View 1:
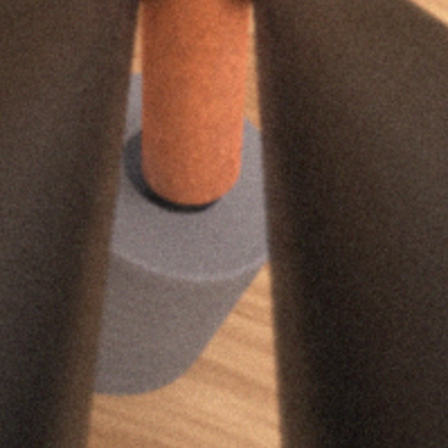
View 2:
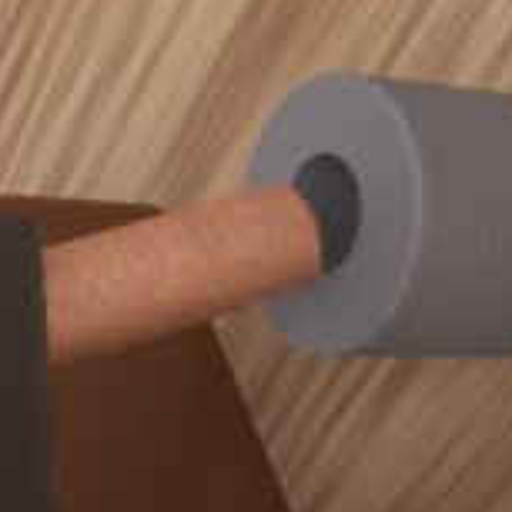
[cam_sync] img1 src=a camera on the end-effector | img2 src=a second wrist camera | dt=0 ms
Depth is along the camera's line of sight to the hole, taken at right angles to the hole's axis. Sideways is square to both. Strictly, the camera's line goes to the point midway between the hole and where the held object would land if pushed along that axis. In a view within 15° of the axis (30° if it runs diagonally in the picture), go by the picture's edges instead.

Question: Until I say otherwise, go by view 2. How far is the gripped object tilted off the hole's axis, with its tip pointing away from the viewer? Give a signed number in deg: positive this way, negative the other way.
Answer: -9
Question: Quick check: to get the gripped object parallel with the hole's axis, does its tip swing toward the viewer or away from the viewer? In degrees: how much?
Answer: 9° away
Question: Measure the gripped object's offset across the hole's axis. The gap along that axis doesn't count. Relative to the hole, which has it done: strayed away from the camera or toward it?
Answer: toward
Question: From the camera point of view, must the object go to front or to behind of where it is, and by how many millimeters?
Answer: To behind, 2.9 mm
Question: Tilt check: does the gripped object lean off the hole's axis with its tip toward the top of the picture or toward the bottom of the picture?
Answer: up
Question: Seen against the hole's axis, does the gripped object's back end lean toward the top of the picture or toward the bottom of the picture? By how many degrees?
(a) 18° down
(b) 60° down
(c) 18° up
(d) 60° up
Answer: a
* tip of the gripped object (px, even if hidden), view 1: (190, 169)
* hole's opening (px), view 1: (173, 169)
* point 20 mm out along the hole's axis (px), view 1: (255, 34)
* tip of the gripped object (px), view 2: (299, 232)
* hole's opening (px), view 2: (321, 213)
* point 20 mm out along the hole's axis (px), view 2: (118, 200)
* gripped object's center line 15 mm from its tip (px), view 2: (134, 283)
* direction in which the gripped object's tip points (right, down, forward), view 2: [0.88, -0.26, 0.39]
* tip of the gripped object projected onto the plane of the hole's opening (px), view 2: (341, 235)
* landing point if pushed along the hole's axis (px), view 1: (173, 197)
